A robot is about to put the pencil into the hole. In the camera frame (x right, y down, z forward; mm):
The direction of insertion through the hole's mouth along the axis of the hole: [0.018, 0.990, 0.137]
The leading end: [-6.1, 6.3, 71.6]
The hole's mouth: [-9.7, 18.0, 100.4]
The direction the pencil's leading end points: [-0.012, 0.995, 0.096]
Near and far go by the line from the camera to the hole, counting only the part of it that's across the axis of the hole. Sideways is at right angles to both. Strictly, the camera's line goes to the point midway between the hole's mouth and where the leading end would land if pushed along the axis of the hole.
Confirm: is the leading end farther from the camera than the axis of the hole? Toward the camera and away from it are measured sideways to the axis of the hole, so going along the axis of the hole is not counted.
no
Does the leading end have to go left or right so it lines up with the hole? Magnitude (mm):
1.1 mm left
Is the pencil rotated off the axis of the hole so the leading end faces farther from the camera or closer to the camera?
closer
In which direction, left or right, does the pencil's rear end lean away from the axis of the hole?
right
